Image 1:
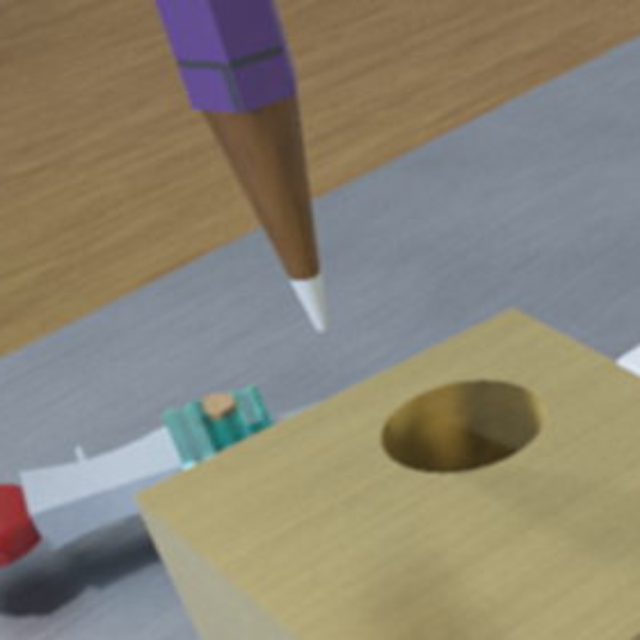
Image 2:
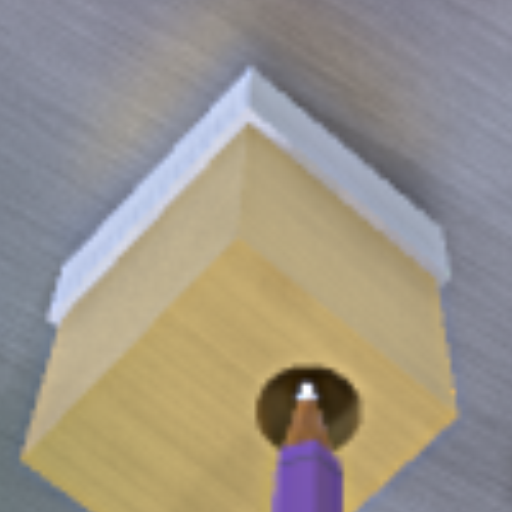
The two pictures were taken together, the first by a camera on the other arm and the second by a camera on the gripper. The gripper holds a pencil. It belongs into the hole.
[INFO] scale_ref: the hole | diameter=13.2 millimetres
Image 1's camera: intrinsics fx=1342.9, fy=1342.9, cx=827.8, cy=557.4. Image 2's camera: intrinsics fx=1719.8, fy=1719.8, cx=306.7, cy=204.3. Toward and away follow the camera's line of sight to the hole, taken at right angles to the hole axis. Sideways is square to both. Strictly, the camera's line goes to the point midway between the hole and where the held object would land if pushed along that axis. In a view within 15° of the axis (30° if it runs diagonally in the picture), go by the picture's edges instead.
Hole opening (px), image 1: (463, 424)
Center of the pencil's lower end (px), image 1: (322, 327)
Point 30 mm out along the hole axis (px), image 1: (368, 55)
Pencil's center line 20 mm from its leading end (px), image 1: (238, 69)
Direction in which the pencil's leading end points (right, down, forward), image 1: [0.04, 0.76, 0.65]
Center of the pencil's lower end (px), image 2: (307, 386)
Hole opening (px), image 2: (308, 411)
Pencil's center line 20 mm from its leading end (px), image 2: (307, 477)
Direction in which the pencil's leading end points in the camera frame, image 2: [0.00, -0.39, 0.92]
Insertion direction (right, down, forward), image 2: [0.00, -0.39, 0.92]
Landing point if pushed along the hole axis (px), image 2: (307, 348)
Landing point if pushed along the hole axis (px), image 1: (354, 428)
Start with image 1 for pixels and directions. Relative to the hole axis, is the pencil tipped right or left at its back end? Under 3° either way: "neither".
neither
